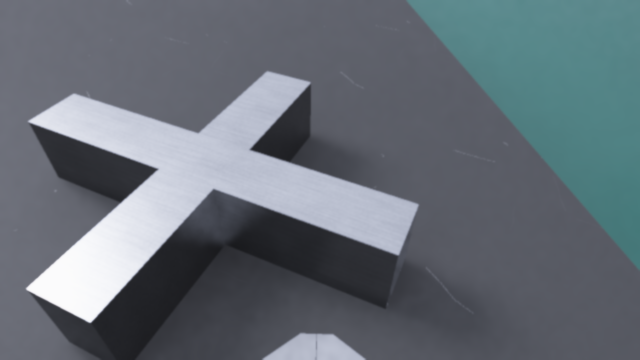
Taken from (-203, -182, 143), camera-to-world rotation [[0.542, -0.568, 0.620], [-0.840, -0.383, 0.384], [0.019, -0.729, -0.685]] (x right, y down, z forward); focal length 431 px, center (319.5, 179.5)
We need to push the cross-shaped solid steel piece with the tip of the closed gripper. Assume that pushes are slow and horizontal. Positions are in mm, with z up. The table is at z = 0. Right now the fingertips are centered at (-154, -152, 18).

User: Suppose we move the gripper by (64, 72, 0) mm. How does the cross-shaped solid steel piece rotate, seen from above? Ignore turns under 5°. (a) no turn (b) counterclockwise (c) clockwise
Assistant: b

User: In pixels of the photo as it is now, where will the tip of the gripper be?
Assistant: (260, 152)
